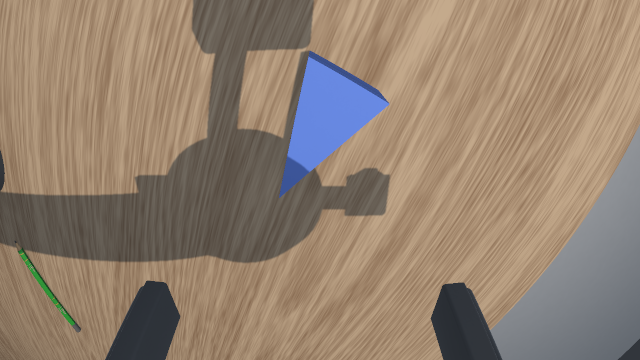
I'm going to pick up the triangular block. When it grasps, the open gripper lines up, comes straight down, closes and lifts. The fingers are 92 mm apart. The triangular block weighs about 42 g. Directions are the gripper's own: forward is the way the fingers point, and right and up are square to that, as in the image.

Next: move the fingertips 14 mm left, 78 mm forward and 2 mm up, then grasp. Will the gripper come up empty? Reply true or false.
false
